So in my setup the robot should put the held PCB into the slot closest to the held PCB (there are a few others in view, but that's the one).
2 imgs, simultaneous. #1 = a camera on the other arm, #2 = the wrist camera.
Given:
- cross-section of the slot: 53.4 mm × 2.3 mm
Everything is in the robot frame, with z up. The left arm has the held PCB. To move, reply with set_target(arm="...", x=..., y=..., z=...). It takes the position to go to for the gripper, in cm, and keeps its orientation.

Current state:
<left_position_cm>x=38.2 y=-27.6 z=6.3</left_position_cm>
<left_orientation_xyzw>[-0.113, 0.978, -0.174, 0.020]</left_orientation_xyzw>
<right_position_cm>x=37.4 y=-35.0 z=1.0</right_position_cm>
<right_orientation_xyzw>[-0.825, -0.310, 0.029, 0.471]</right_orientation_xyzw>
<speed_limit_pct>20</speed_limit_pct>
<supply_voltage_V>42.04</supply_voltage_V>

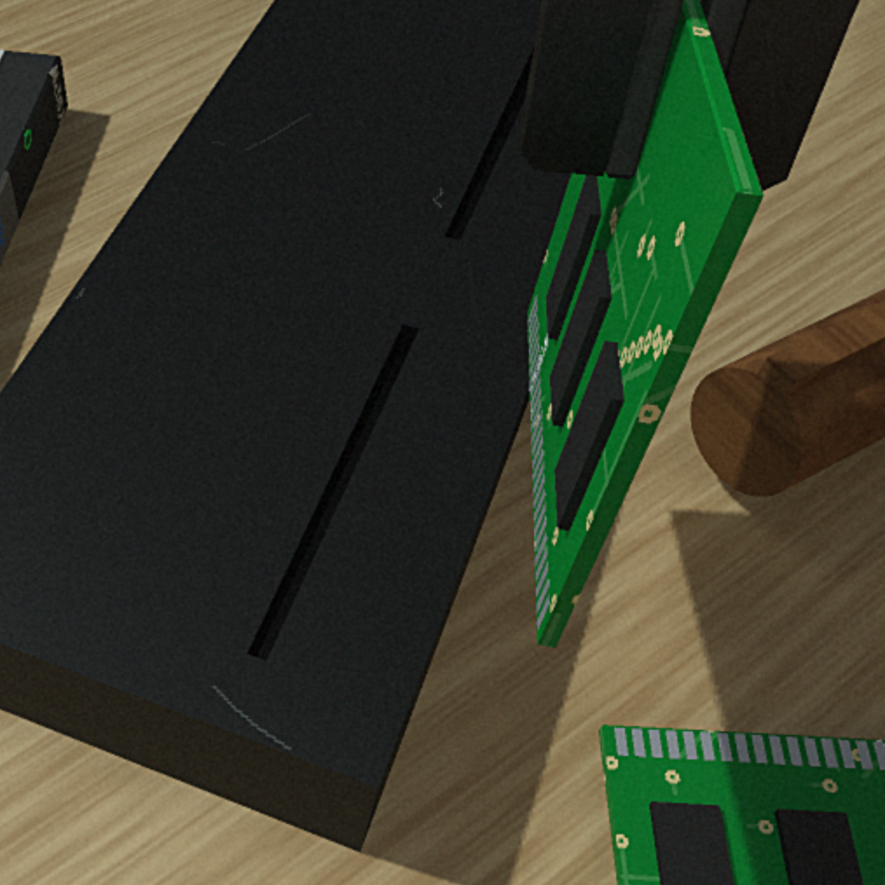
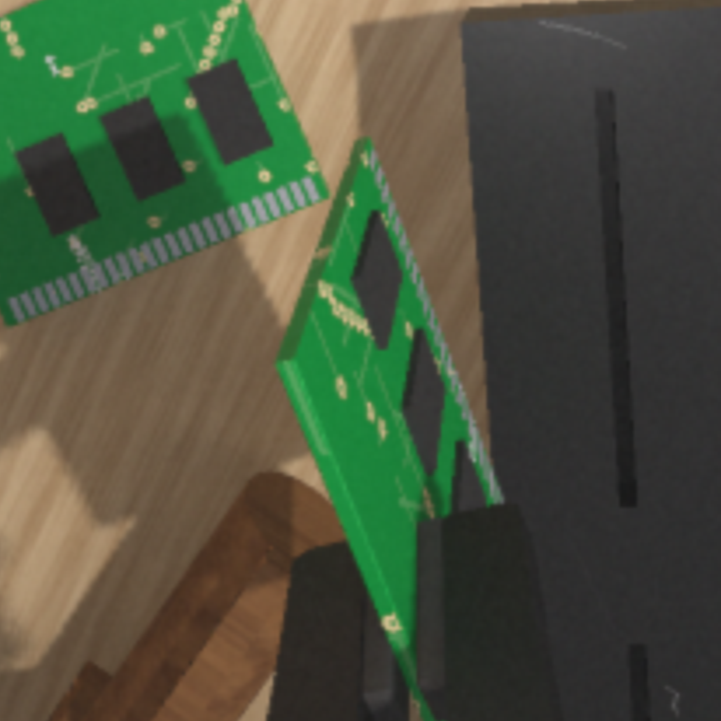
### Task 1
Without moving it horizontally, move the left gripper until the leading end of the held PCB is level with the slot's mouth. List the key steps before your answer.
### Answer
Now at x=38.2 y=-27.6 z=6.3
Move by x=0.0 y=0.0 z=-1.5
x: 38.2 + 0.0 = 38.2
y: -27.6 + 0.0 = -27.6
z: 6.3 - 1.5 = 4.8
Final answer: set_target(arm="left", x=38.2, y=-27.6, z=4.8)
